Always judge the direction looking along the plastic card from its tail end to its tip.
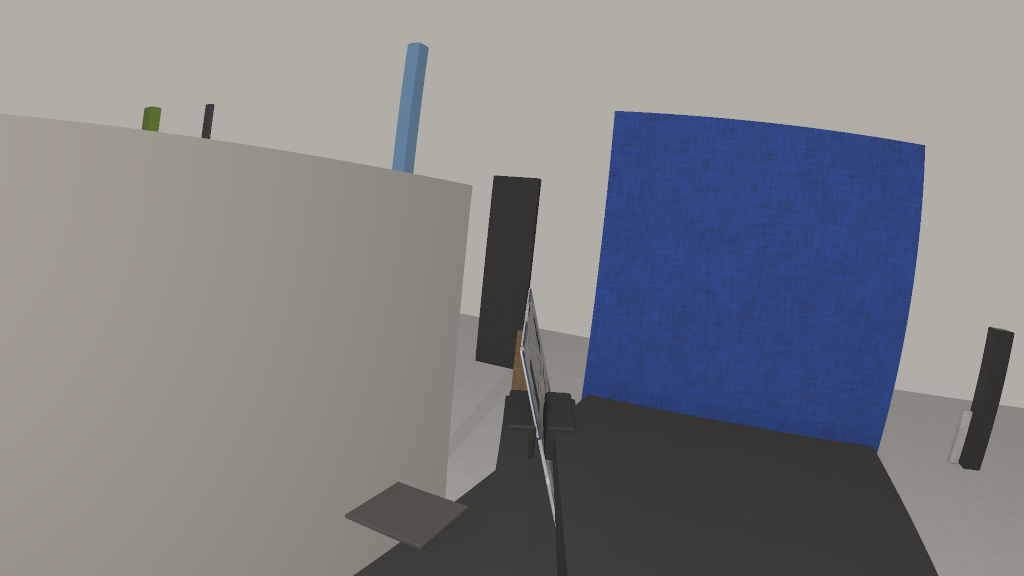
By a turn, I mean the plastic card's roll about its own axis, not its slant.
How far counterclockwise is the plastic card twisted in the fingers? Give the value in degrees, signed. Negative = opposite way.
15
